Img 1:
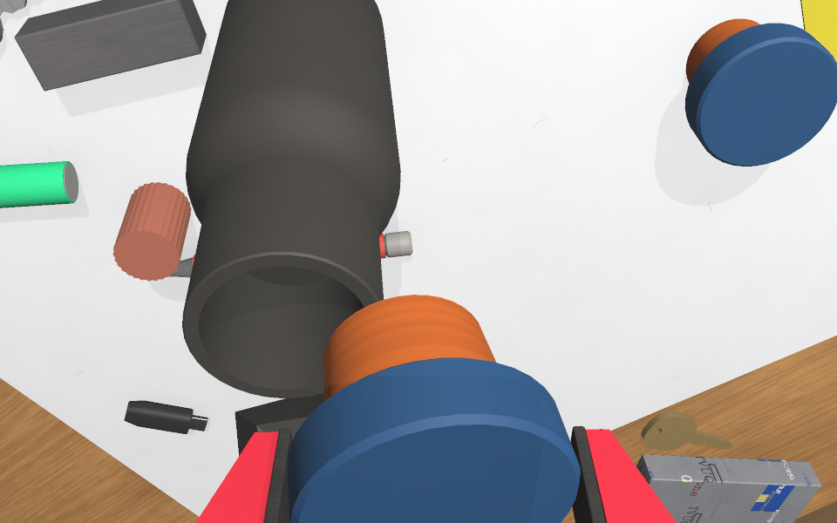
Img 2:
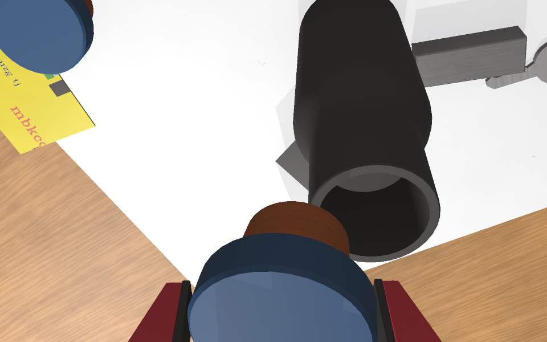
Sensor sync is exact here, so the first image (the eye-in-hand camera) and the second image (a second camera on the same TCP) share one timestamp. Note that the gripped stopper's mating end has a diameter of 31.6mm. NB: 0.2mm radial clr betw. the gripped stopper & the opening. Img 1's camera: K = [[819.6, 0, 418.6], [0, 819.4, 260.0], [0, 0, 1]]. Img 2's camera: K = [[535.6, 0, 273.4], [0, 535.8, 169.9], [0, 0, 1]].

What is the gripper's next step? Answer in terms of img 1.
Swing the gripped stopper's tail end 5 degrees left, pivoting on its leading end. Shift the gripped stopper 21.8 mm left and 3.1 mm to the far side. Then push it straight in.
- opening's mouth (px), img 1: (285,331)
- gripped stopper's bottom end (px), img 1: (404,354)
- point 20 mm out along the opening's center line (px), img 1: (280,413)
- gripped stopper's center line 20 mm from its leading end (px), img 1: (424,444)
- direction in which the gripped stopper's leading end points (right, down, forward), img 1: [-0.17, -0.64, 0.75]
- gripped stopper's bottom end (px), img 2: (296,242)
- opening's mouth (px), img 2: (373,217)
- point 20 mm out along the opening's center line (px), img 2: (380,267)
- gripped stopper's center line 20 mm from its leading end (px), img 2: (286,296)
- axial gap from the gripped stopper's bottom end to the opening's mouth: 9.8 mm
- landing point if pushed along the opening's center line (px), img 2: (297,219)
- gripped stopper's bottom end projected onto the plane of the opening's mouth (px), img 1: (401,317)
